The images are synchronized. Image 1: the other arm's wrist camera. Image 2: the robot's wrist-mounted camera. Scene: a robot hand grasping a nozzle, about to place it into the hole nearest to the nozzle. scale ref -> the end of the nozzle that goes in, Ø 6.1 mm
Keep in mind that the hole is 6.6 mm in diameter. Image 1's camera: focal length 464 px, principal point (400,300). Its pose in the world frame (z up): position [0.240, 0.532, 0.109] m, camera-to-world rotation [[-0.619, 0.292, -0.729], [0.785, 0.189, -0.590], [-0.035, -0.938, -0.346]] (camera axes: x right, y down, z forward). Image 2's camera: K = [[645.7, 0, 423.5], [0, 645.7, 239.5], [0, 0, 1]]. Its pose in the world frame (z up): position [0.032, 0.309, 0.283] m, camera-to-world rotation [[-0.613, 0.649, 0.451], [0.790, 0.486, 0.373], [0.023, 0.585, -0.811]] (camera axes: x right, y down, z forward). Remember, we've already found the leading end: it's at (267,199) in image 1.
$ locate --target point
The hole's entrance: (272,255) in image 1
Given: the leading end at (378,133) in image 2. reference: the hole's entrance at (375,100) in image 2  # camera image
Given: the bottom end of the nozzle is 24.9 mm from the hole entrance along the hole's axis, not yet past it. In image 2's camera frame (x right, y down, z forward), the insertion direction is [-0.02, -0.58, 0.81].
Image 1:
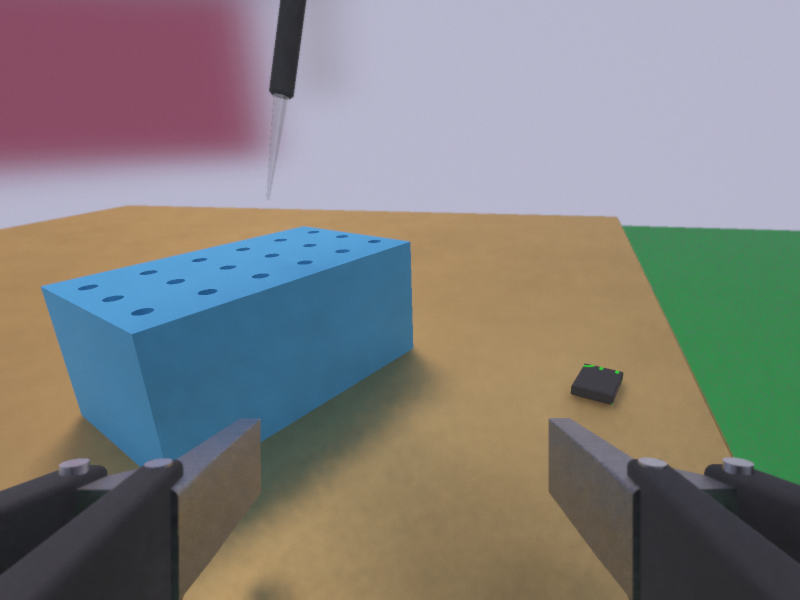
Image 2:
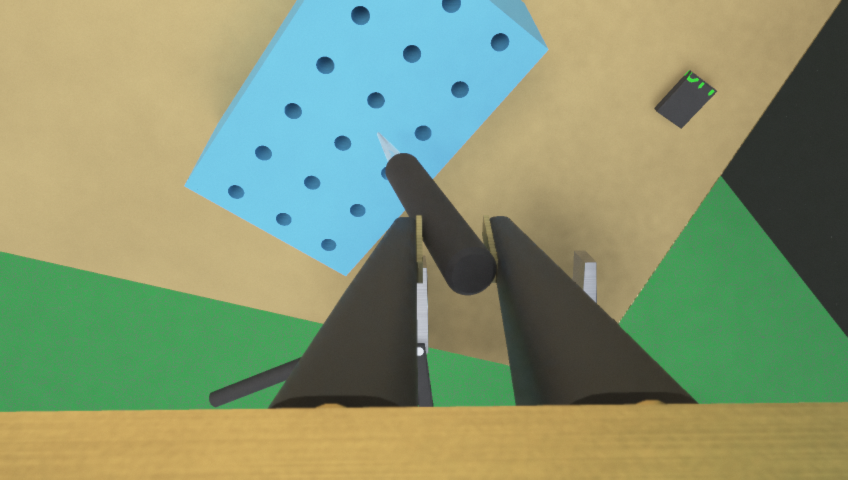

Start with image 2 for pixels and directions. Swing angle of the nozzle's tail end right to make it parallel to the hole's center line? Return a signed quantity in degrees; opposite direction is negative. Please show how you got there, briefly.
Leading end at (378,133)
50 mm back along its center line: (407,176)
If it were straight, that would be at (372,214)
The difference has a component of 31.0 px right
At about 3.62 px/mm, that's 31.0 / 3.62 = 8.6 mm
Its tail end leans asin(8.6 / 50) = 10° that way, so its leading end points left
Answer: -10
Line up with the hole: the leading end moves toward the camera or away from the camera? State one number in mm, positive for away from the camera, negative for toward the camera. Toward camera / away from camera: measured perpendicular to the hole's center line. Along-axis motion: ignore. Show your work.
Image 2: leading end at (378,133), hole at (375,100)
Image 1: leading end at (267,199), hole at (272,255)
Let g be the gap along the axis, d the offset away from image 2's camera, and s the offset to the right in image 2
s ≈ 1.9 mm
In image 2 it looks 11.0 mm out along the axis: 0.4 g + 0.92 d - 0.01 s = 11.0
In image 1 it looks 23.7 mm out along the axis: 0.97 g - 0.22 d - 0.09 s = 23.7
Solving: g = 24.9 mm, d = 1.2 mm
Answer: -1.2
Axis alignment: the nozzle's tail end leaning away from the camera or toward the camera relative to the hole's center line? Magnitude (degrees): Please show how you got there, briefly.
Leading end at (378,133)
50 mm back along its center line: (407,176)
If it were straight, that would be at (372,214)
The difference has a component of 36.8 px toward the camera
At about 3.08 px/mm, that's 36.8 / 3.08 = 11.9 mm
Its tail end leans asin(11.9 / 50) = 14° that way, so its leading end points away from the camera
Answer: toward, 14 degrees
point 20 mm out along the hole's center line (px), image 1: (266,210)
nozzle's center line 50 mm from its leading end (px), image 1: (283,78)
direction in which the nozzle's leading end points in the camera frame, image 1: [-0.17, 0.98, 0.13]
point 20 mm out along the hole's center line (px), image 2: (373,124)
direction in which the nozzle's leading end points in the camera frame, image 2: [-0.22, -0.38, 0.90]
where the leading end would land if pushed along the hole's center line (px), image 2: (380,103)
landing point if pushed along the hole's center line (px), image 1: (275,256)
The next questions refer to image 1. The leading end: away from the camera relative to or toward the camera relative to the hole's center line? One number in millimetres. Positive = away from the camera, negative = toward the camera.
-1.8
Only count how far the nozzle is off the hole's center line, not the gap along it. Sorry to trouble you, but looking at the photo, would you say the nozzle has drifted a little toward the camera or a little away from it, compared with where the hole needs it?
toward
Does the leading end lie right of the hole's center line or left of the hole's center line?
right
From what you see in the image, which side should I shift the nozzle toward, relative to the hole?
The left
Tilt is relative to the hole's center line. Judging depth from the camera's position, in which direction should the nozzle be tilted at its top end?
Toward the camera's position
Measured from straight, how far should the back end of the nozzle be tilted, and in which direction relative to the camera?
9°, toward the camera
